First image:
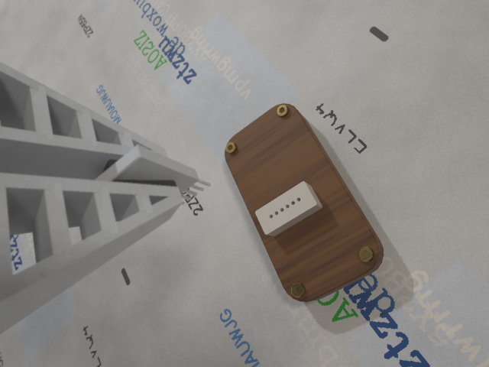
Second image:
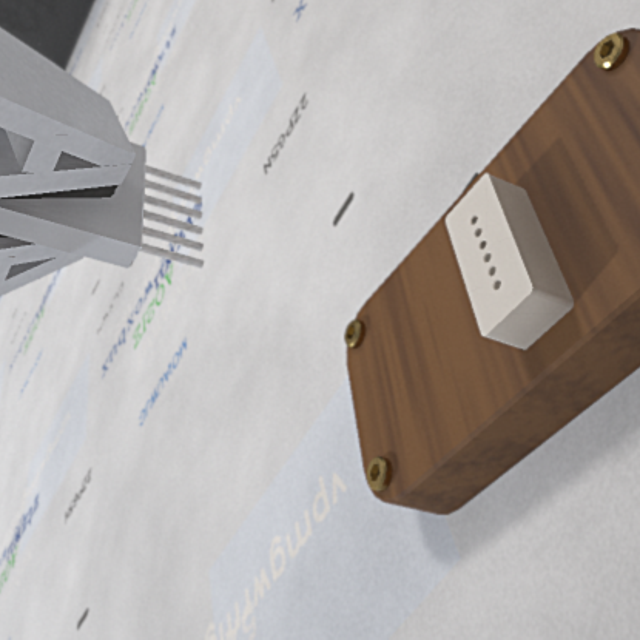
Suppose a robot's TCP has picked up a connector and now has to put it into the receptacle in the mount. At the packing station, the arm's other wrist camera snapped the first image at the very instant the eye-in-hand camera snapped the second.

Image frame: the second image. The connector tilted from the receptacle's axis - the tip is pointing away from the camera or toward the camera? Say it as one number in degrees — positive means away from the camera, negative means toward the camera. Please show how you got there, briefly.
If it were straight, the connector would be seen about 73° from end-on
It's seen about 73° from end-on
Its back end leans 73 - 73 = 0°
=> 0
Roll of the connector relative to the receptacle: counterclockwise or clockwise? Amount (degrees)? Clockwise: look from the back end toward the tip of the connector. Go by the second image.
0°
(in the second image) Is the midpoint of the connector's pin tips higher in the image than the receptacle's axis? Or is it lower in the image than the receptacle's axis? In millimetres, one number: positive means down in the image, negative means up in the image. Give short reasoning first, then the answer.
Tip at (201, 223), receptacle at (484, 250)
Gap along the axis ≈ 42.9 mm
Pushed straight in, it lands at (494, 322)
Its miss has a component of 64.4 px down in the image
Scale that way ≈ 7.32 px/mm
Offset = 64.4 / 7.32 = 8.8 mm
=> 8.8
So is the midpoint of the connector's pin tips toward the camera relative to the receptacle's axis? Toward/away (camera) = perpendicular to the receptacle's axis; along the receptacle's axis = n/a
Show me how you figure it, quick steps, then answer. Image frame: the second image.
The second image: tip at (201, 223), receptacle at (484, 250)
The first image: tip at (192, 196), receptacle at (284, 208)
Let g be the gap along the axis, d the offset away from the second image's camera, and s the offset downward in the second image
s ≈ 8.8 mm
In the second image it looks 30.4 mm out along the axis: 0.81 g + 0.58 d - 0.03 s = 30.4
In the first image it looks 7.2 mm across the axis (down is positive): -1.0 d = 7.2
Solving: g = 43.0 mm, d = -7.2 mm
=> Yes
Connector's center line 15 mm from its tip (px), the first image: (156, 184)
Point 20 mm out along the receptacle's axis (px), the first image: (261, 198)
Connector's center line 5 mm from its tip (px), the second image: (160, 211)
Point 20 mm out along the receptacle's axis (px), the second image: (366, 206)
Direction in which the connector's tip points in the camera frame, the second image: [0.89, 0.29, 0.36]
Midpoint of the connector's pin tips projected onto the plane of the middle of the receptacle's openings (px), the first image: (258, 217)
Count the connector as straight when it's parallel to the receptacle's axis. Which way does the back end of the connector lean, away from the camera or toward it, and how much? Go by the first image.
Away from the camera, 2 degrees.
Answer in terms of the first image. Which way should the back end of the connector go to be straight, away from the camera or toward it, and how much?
Toward the camera, 2 degrees.
